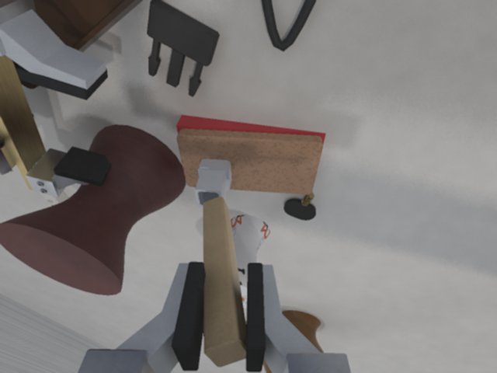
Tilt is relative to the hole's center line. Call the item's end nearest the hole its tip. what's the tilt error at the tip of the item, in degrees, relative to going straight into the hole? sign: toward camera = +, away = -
-16°

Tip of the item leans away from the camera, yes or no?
Yes

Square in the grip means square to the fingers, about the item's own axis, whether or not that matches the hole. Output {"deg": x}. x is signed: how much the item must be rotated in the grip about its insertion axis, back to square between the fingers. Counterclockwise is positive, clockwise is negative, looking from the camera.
{"deg": -20}

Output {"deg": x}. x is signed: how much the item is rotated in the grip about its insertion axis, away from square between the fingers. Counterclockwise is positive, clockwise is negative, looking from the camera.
{"deg": 20}

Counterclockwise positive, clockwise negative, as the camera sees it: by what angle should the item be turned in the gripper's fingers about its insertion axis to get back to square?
-20°

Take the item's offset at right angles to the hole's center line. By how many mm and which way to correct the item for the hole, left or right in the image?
5.2 mm left

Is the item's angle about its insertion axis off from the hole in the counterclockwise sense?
Yes.

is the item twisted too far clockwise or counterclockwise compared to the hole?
counterclockwise

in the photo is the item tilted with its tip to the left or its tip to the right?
left

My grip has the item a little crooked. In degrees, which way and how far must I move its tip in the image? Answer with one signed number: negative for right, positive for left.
-10°

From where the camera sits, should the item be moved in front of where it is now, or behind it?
behind

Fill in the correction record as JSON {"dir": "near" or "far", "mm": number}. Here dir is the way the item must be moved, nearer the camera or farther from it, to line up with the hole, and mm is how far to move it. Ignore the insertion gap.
{"dir": "far", "mm": 5.1}

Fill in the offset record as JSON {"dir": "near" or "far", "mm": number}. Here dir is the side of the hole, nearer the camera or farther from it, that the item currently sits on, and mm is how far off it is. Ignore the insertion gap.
{"dir": "near", "mm": 5.1}
